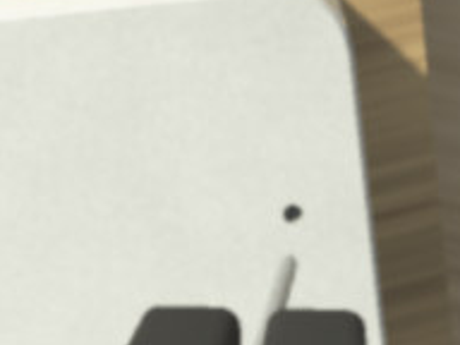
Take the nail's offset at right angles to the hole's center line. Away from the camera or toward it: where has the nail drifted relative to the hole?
Away from it
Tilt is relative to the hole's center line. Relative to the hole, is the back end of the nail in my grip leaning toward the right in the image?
No
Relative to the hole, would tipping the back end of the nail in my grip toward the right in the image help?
Yes
